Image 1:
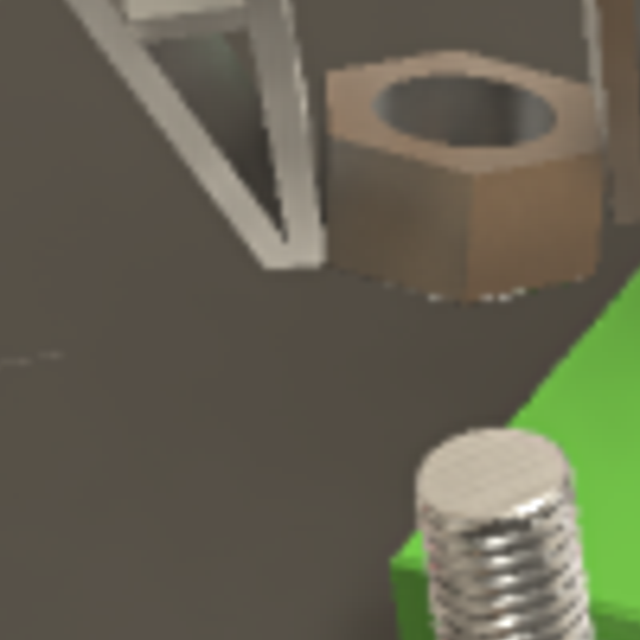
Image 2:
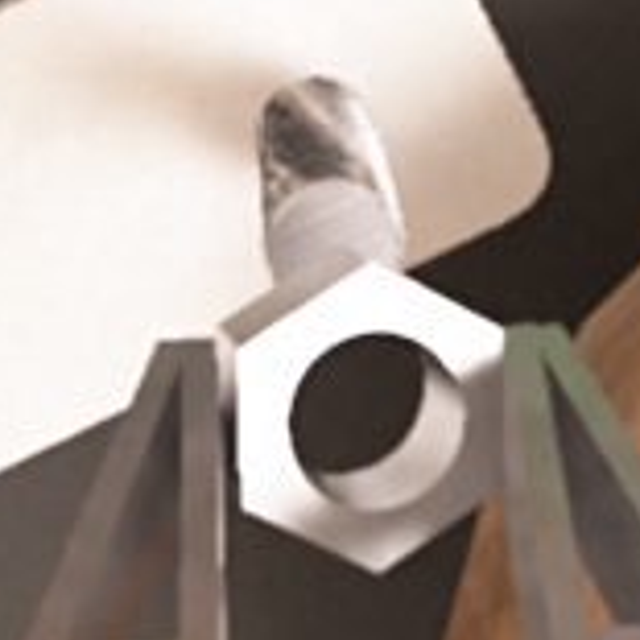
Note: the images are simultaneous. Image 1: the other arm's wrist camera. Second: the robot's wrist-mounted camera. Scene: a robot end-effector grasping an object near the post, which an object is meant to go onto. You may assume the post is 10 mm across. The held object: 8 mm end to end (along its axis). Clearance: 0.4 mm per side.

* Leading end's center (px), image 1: [454, 241]
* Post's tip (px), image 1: [492, 471]
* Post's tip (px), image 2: [333, 250]
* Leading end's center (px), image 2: [341, 389]
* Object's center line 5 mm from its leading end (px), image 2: [360, 406]
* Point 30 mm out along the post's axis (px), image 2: [356, 405]
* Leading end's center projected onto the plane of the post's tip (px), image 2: [328, 291]
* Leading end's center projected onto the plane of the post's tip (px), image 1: [490, 500]

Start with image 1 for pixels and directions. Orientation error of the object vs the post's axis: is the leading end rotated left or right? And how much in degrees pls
Left, 11 degrees

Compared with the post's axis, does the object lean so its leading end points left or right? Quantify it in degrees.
Left, 11 degrees

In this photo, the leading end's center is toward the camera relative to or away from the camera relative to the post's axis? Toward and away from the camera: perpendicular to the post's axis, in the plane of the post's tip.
Toward

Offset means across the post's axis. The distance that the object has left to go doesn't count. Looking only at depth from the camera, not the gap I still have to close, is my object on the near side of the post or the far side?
It's on the near side.

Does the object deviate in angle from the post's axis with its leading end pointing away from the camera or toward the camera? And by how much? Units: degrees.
Toward, 8 degrees

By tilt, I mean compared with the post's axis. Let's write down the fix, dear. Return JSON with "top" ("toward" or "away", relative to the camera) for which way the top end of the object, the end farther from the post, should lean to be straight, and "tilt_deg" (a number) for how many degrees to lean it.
{"top": "toward", "tilt_deg": 8}

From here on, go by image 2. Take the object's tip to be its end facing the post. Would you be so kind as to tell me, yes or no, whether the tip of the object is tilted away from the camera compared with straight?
Yes

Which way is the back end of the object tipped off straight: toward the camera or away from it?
The back end is tipped toward the camera.
